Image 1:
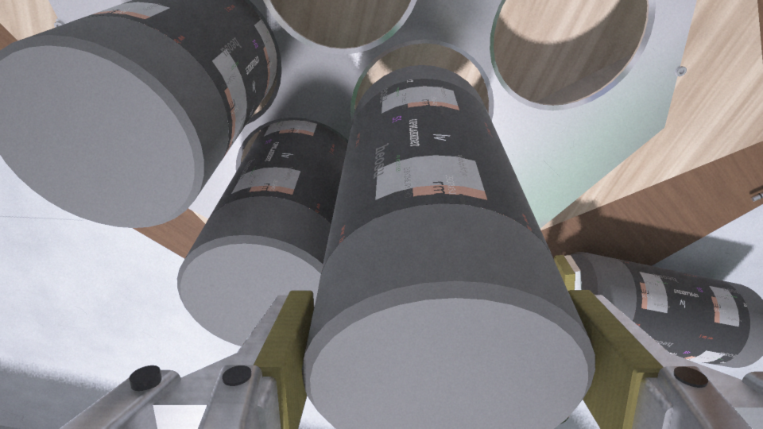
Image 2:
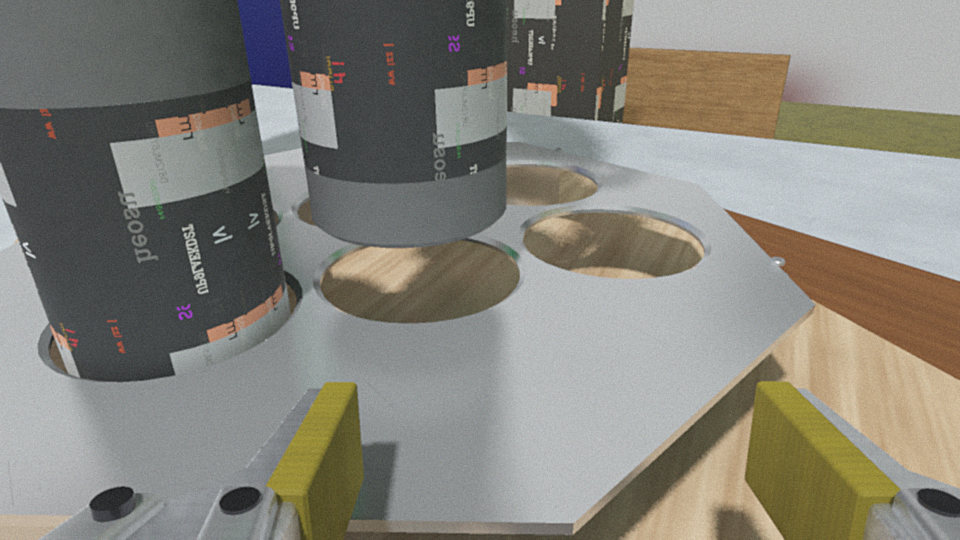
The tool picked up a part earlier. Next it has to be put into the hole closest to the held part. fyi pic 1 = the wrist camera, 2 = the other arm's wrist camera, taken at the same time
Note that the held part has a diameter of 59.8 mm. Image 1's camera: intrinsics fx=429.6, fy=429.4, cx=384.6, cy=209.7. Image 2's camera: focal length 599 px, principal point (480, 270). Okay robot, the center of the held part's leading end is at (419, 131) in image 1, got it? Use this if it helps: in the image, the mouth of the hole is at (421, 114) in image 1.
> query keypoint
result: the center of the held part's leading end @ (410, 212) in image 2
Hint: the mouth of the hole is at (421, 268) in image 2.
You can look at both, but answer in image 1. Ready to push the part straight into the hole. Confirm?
Not yet. Move the part 2 mm right. Then push it straight in.
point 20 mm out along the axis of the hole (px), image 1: (424, 131)
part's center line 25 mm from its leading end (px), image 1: (422, 158)
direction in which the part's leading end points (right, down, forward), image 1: [0.02, -0.57, 0.82]
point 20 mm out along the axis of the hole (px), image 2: (417, 211)
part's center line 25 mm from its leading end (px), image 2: (405, 132)
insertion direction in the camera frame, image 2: [0.01, 0.90, 0.44]
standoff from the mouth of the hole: 20 mm
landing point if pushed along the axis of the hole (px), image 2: (414, 268)
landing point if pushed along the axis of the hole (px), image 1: (417, 114)
